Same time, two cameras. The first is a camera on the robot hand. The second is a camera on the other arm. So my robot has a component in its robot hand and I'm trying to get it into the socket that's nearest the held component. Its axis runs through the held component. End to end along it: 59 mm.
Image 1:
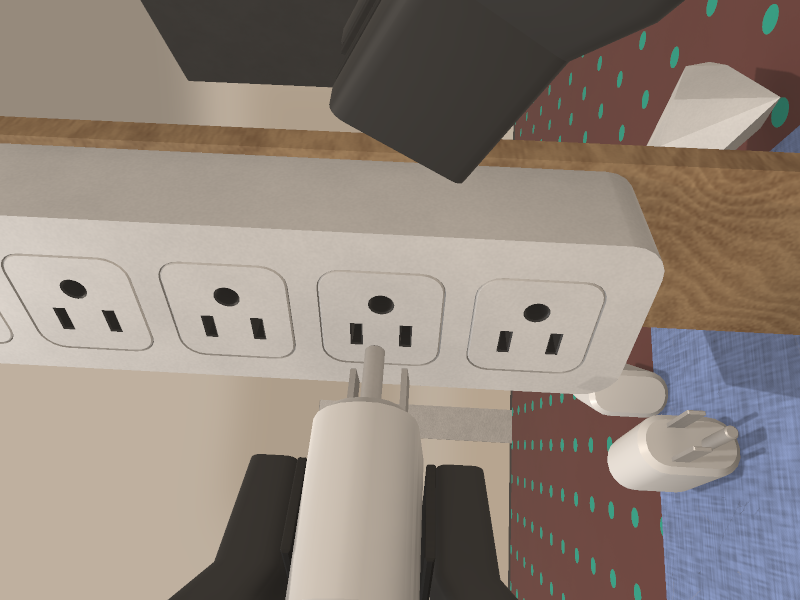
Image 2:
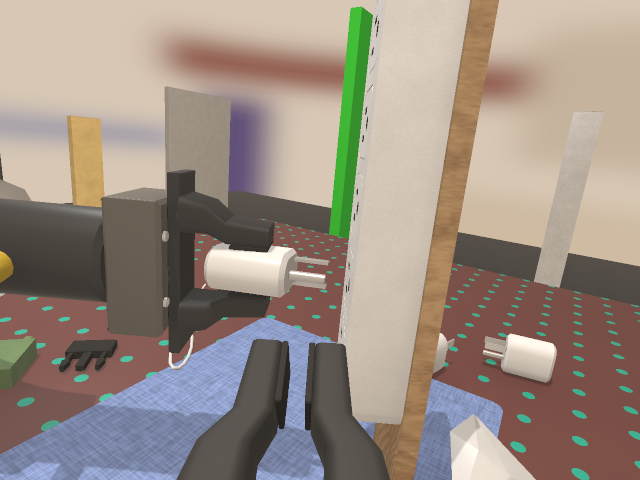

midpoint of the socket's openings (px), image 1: [381, 321]
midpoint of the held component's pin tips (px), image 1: [378, 363]
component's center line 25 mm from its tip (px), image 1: [369, 460]
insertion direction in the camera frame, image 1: [0.05, -0.70, 0.72]
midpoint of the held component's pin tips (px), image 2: [326, 276]
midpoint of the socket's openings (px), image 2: [348, 280]
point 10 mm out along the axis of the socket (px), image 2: [328, 279]
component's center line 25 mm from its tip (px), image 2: [279, 270]
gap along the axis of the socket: 10.9 mm
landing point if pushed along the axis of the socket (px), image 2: [347, 278]
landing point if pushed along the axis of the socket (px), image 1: [381, 330]
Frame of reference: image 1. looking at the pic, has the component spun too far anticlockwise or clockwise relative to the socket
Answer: anticlockwise
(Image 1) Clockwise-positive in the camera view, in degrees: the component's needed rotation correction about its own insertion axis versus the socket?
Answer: 6°
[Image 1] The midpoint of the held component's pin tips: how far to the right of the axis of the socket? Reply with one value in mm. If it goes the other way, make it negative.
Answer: +0.3
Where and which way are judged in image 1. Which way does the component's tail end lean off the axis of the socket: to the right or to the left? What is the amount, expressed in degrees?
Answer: 1° right
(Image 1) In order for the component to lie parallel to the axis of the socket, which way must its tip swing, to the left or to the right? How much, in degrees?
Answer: 1° right
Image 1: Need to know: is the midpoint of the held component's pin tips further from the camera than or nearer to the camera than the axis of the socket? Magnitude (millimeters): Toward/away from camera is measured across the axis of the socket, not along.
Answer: 3.2 mm further
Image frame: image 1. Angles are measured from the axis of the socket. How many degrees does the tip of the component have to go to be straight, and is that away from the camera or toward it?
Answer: 7°, away from the camera
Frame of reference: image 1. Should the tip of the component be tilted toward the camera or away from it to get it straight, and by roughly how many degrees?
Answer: Away from the camera, 7°
